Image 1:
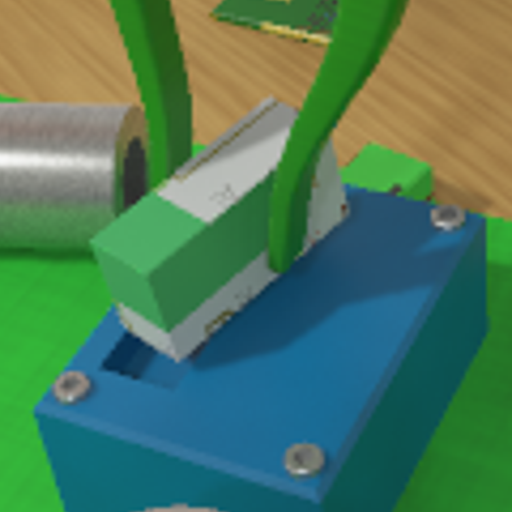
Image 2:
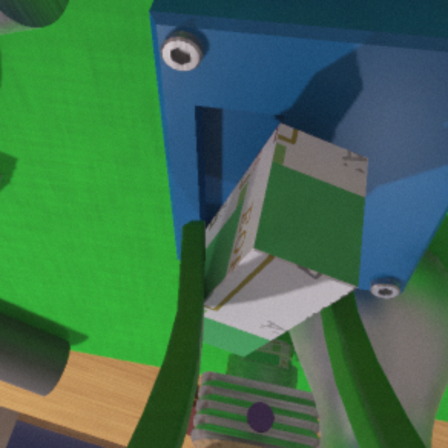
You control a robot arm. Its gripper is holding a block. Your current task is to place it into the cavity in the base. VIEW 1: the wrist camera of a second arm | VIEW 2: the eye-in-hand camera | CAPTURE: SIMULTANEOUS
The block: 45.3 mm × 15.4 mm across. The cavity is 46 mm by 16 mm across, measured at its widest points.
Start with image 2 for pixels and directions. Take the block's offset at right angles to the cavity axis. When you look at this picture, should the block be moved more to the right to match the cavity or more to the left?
left
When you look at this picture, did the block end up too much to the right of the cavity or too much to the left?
right
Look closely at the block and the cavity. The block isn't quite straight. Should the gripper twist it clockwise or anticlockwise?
anticlockwise
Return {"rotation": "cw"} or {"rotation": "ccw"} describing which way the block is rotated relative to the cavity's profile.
{"rotation": "cw"}
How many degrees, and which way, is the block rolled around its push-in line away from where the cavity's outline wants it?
19° clockwise.
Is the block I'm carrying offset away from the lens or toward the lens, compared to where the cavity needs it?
It's offset toward the lens.
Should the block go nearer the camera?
No
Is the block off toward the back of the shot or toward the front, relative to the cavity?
Toward the front
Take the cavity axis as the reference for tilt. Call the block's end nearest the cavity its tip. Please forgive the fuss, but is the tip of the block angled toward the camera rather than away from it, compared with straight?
Yes
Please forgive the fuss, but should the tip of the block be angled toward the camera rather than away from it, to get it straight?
No
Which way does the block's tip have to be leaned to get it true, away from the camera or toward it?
Away
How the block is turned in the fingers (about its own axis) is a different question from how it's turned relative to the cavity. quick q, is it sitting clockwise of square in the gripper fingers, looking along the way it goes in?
yes
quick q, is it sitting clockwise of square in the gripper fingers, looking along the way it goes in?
yes
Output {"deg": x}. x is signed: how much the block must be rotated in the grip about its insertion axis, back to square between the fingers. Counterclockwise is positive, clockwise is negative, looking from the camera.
{"deg": 17}
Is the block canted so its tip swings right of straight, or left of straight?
Right
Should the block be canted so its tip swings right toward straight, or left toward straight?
Left
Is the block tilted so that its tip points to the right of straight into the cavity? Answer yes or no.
yes
